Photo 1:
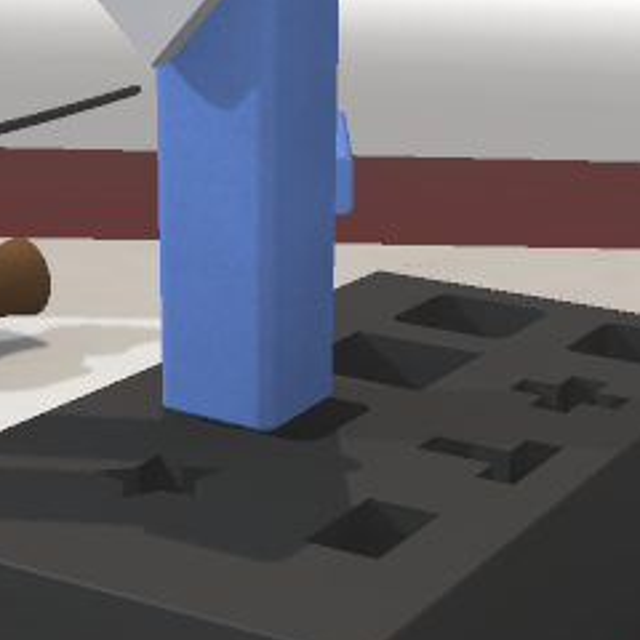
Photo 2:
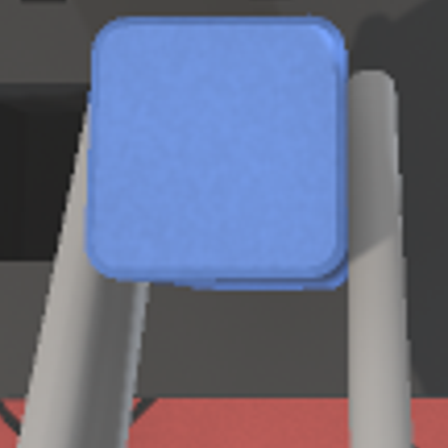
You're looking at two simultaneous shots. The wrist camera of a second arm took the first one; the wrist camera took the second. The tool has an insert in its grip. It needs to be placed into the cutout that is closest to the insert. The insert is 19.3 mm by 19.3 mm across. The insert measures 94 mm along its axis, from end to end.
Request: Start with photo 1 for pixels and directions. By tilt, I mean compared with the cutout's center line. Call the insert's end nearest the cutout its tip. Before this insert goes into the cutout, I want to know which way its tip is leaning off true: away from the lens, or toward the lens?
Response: Away from the lens
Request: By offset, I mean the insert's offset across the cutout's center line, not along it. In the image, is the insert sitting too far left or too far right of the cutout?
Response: Left
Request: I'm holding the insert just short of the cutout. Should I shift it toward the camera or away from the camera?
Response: I should shift it toward the camera.
